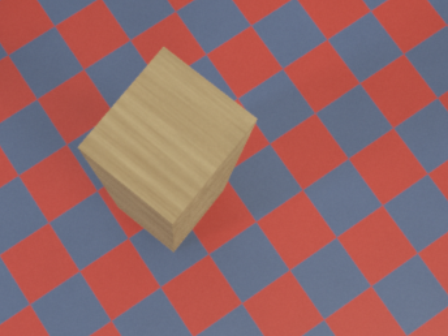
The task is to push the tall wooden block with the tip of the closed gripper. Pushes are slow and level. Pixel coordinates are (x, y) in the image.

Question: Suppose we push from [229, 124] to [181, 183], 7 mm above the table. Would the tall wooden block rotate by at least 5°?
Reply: No.

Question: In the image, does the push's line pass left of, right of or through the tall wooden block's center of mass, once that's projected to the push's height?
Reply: Through it

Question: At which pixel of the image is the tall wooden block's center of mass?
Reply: [169, 174]

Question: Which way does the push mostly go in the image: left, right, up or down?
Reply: down
